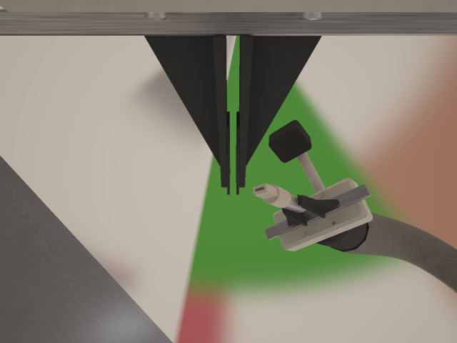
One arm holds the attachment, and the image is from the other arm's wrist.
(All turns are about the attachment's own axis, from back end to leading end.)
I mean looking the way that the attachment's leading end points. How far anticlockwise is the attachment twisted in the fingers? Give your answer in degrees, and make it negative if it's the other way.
+13
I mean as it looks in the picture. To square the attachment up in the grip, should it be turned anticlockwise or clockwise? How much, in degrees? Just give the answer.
Anticlockwise, 13°
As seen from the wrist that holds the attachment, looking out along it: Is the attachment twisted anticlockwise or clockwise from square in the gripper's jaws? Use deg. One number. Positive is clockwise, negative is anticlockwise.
-13
